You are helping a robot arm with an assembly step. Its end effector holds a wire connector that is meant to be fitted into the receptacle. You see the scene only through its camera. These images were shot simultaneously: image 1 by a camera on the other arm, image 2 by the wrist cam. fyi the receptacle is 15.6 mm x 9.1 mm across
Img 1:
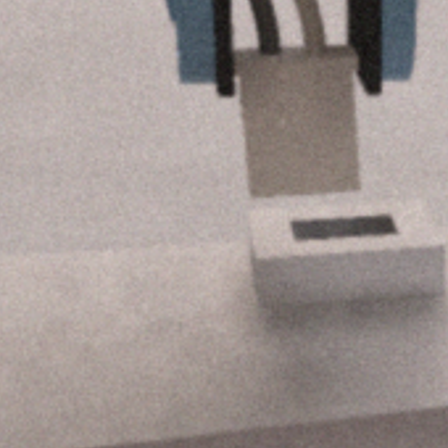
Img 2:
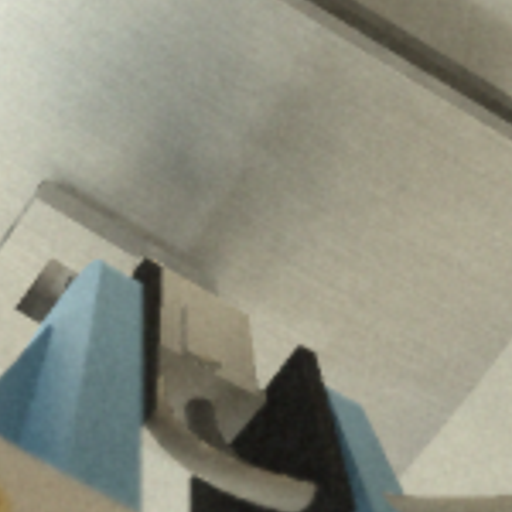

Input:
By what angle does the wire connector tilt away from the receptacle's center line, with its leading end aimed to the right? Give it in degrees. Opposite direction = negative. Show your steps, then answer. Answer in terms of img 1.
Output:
Leading end at (303, 186)
10 mm back along its center line: (298, 119)
If it were straight, that would be at (300, 120)
The difference has a component of 2.1 px to the left
At about 7.4 px/mm, that's 2.1 / 7.4 = 0.3 mm
Its tail end leans asin(0.3 / 10) = 2° that way, so its leading end points to the right
Final answer: 2

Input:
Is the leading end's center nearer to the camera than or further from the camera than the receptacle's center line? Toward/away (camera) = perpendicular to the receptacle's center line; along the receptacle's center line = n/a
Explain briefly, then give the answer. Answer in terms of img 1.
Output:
Img 1: leading end at (303, 186), receptacle at (344, 227)
Img 2: leading end at (175, 310), receptacle at (84, 313)
Let g be the gap along the axis, d the offset away from img 1's camera, and s the offset to the right in img 1
s ≈ -5.6 mm
In img 1 it looks 6.1 mm out along the axis: 0.94 g + 0.35 d = 6.1
In img 2 it looks -2.3 mm out along the axis: 0.43 g + 0.8 d - 0.42 s = -2.3
Solving: g = 10.8 mm, d = -11.6 mm
Final answer: nearer

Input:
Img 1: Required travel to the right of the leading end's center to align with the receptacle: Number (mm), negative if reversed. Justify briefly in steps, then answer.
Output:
Leading end at (303, 186), receptacle at (344, 227)
Gap along the axis ≈ 11.0 mm
Pushed straight in, it lands at (306, 257)
Its miss has a component of 38.4 px to the left
Scale that way ≈ 6.88 px/mm
Offset = 38.4 / 6.88 = 5.6 mm
Final answer: 5.6

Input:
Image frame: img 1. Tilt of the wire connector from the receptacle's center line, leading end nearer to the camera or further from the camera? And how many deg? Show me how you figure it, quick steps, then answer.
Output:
If it were straight, the wire connector would be seen about 71° from end-on
It's seen about 73° from end-on
Its tail end leans 73 - 71 = 2° further from the camera, so its leading end points nearer to the camera
Final answer: 2° nearer

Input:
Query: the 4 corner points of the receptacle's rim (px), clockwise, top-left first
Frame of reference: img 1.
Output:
(289, 220), (390, 214), (399, 234), (294, 241)

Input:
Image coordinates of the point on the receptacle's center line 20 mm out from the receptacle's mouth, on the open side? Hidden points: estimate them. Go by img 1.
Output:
(339, 103)

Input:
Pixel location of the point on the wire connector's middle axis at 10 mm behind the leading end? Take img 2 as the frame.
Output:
(175, 350)

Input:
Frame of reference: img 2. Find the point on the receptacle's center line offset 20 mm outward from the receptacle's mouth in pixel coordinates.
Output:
(69, 386)

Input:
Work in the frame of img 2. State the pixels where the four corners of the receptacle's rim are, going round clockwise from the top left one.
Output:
(51, 257), (154, 317), (115, 367), (14, 308)

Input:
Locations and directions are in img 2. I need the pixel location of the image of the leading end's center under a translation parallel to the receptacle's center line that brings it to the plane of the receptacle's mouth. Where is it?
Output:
(176, 274)
